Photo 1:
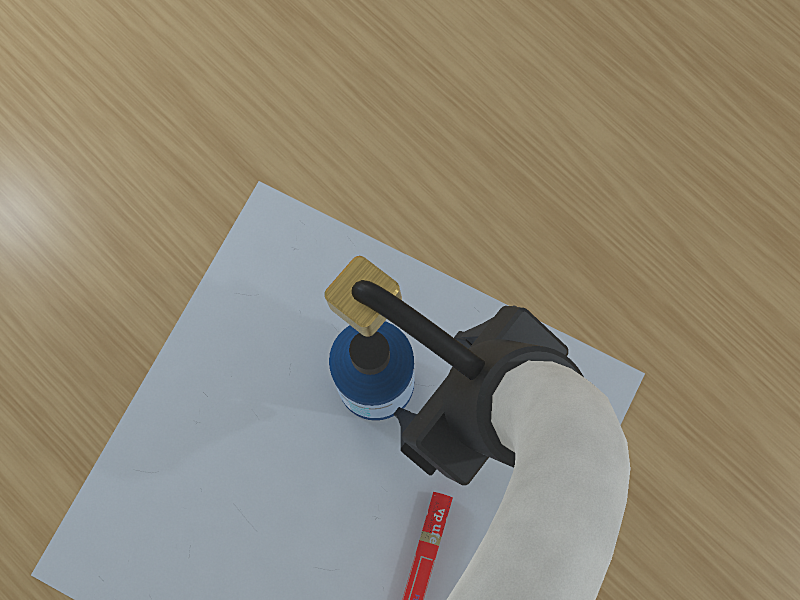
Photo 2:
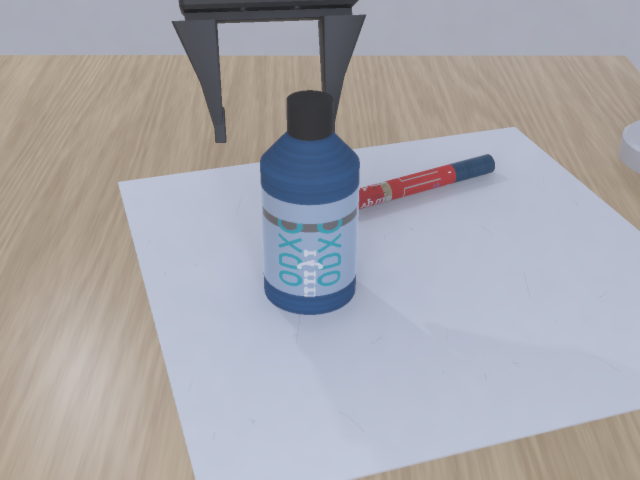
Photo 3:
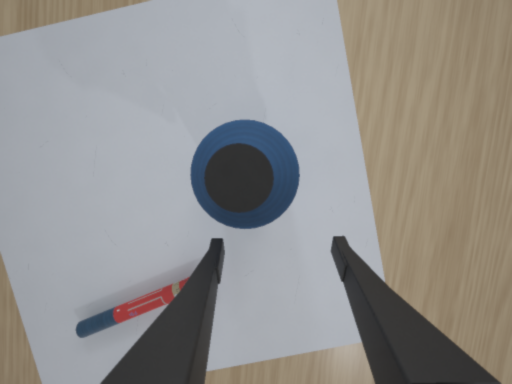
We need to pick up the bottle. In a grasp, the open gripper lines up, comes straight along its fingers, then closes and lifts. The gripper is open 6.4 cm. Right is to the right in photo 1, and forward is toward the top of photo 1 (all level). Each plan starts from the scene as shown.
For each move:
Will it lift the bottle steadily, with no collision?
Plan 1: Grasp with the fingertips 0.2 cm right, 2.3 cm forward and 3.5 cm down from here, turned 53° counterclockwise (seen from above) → No.
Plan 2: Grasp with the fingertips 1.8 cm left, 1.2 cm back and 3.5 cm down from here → No.
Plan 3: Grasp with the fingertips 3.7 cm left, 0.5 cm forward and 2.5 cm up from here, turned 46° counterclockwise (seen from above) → Yes.
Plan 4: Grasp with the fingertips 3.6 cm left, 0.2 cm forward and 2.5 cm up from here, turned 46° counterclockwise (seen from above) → Yes.
